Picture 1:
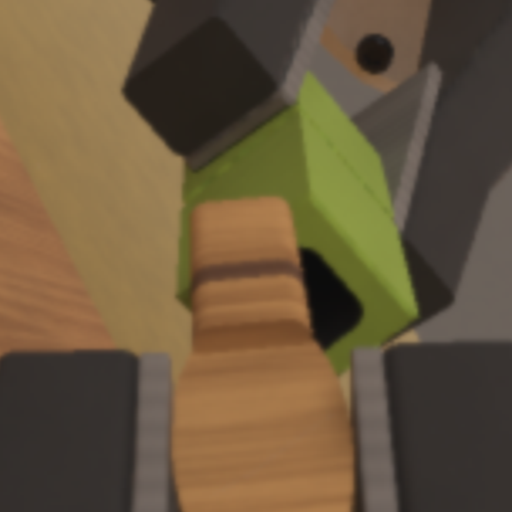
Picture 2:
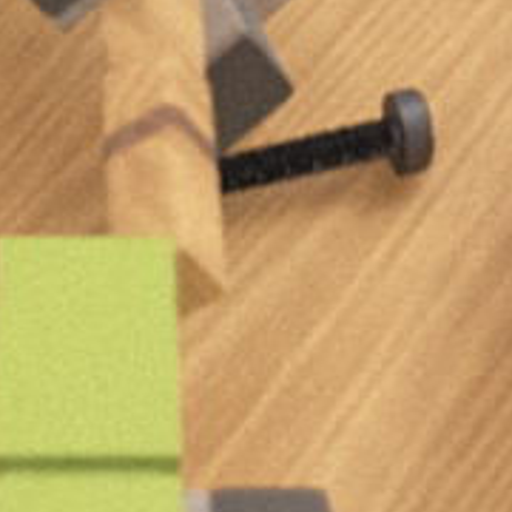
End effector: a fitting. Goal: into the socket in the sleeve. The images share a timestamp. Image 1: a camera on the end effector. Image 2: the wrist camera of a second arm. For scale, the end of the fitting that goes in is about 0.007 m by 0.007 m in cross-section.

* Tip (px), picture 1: [243, 245]
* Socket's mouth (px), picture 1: [298, 309]
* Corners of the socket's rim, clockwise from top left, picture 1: [225, 303], [305, 239], [370, 314], [291, 375]
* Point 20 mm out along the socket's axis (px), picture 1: [310, 436]
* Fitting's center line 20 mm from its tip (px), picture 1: [255, 369]
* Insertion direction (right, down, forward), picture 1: [-0.06, -0.49, 0.87]
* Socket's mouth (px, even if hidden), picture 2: [85, 292]
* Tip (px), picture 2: [168, 288]
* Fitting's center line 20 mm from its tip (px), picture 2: [156, 95]
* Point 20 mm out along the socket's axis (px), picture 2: [85, 101]
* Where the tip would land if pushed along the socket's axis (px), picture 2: [168, 291]
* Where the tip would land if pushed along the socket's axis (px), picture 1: [243, 244]

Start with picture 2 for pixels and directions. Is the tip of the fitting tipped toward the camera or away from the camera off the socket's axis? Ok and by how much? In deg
Away, 1 deg

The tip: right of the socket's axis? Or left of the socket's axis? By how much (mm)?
Right, 6.2 mm

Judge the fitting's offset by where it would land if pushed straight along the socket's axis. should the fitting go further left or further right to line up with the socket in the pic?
further left

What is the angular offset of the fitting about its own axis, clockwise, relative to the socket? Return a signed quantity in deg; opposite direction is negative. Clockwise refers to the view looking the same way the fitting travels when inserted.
+35
